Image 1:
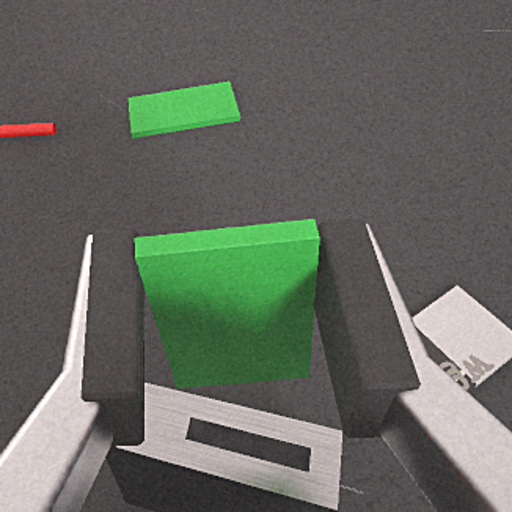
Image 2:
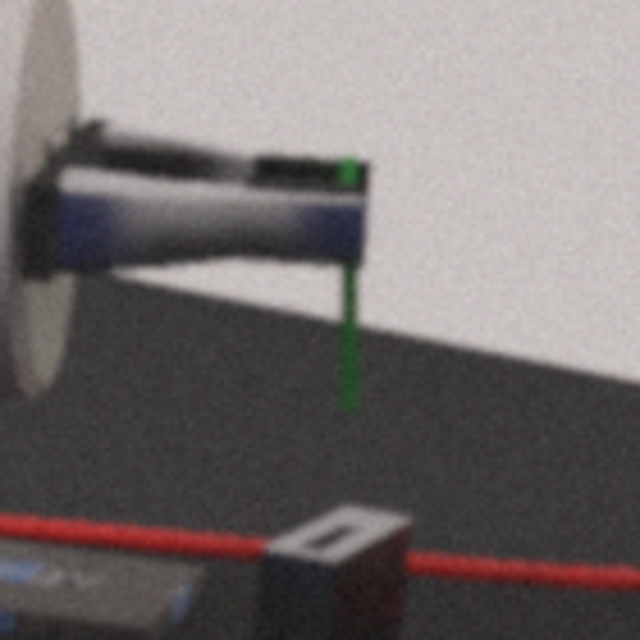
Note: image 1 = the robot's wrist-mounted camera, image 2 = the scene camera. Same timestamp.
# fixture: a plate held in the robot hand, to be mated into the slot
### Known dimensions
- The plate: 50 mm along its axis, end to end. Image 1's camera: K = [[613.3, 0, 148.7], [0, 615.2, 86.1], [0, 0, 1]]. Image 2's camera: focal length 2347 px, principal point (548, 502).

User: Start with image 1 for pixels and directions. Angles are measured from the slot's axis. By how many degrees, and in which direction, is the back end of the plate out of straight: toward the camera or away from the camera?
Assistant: 6°, toward the camera
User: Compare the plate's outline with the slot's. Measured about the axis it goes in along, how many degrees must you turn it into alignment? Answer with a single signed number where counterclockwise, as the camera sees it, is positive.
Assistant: -18 degrees
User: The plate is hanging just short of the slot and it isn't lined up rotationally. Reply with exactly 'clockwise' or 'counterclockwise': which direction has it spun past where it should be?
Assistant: counterclockwise
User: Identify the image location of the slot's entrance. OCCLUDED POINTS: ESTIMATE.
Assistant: (247, 443)
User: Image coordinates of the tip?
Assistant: (241, 375)
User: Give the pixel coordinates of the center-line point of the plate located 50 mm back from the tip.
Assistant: (224, 237)
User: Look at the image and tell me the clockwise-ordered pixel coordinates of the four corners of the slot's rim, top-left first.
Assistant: (190, 416), (311, 448), (308, 472), (185, 439)
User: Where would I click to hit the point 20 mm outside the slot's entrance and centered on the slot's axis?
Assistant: (242, 401)
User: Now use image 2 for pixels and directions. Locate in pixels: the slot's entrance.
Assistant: (331, 537)
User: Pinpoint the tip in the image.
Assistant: (350, 401)
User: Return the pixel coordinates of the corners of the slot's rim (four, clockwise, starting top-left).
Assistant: (298, 547), (341, 525), (363, 529), (321, 551)
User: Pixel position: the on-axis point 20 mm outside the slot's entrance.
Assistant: (341, 444)
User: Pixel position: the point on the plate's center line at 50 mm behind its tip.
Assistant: (349, 157)
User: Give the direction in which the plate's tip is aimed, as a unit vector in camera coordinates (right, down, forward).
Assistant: [-0.01, 0.98, 0.18]
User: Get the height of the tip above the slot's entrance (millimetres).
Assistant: 29 mm
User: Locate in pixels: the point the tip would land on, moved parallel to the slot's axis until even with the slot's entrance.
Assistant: (335, 538)
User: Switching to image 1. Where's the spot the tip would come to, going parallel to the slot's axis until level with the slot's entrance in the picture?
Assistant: (247, 439)
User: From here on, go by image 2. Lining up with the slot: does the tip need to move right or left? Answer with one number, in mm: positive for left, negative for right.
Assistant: +1
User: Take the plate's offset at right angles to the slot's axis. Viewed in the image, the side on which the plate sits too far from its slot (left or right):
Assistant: Right
